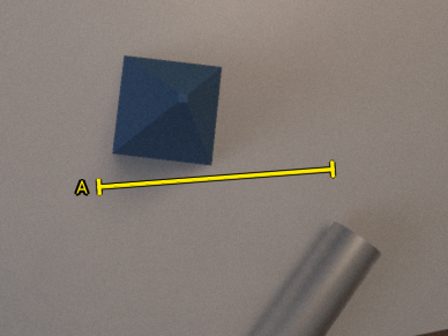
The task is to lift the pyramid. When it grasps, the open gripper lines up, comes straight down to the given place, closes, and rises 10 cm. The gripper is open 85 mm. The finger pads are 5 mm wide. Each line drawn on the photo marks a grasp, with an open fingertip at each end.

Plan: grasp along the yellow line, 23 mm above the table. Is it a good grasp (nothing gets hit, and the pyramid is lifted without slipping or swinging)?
No.
